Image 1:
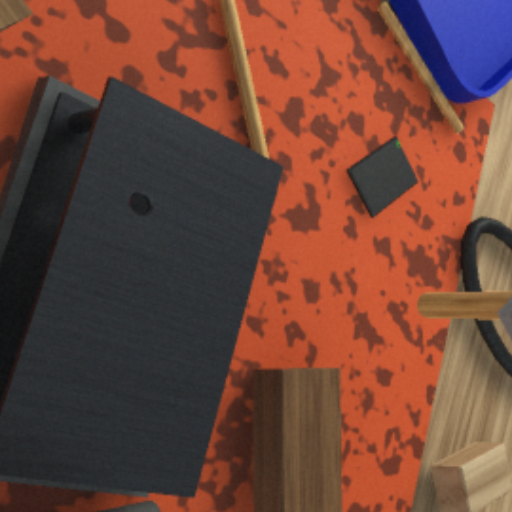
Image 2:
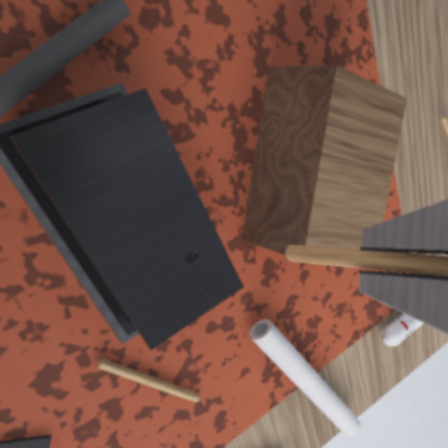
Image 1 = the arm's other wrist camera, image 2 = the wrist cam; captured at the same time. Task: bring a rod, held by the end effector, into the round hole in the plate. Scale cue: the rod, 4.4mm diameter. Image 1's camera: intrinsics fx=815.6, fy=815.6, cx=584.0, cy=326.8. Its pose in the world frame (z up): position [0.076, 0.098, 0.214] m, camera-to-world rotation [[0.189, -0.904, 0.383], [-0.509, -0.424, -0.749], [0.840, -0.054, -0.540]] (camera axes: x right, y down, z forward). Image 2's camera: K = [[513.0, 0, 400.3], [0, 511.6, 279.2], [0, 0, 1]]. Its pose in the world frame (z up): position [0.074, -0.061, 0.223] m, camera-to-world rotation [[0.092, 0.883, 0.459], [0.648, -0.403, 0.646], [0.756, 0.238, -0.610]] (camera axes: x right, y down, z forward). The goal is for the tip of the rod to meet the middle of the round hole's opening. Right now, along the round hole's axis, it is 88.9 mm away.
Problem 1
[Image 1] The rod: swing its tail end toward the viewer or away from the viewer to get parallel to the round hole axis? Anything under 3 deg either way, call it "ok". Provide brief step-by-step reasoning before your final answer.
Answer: If it were straight, the rod would be seen about 45° from end-on
It's seen about 38° from end-on
Its tail end leans 45 - 38 = 7° toward the viewer, so its tip points away from the viewer
=> Away

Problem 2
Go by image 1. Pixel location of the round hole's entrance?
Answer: [141, 203]

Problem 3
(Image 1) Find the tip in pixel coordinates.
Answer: [425, 305]

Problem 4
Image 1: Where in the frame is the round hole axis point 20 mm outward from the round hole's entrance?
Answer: [190, 197]

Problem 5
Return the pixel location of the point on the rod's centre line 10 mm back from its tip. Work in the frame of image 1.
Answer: [464, 305]

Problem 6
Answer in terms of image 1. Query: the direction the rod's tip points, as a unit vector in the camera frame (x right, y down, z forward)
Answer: [-0.76, -0.02, 0.65]

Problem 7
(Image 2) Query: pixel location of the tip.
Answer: [290, 252]

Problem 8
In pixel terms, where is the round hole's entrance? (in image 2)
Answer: [192, 256]

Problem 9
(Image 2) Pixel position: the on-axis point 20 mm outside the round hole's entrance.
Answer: [217, 264]

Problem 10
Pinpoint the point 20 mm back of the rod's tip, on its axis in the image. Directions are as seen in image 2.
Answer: [345, 257]

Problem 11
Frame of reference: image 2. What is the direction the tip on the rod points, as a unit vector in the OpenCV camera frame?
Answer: [-0.79, -0.09, 0.60]

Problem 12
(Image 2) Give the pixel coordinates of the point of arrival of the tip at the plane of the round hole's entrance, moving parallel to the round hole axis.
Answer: [148, 218]

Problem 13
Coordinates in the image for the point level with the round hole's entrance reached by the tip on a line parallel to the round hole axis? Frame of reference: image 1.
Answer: [146, 305]
